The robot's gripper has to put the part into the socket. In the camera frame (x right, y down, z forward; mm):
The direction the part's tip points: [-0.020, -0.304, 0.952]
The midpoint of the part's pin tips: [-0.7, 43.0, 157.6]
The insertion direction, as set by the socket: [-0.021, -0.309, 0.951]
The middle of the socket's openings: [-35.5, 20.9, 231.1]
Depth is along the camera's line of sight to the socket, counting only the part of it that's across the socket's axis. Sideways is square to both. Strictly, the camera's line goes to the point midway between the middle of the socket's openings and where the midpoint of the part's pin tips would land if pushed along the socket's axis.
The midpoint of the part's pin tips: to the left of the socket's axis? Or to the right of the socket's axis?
right
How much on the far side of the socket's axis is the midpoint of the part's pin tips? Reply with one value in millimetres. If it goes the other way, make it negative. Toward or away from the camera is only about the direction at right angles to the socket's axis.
-7
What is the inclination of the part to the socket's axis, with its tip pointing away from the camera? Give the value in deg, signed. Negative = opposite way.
+0.3
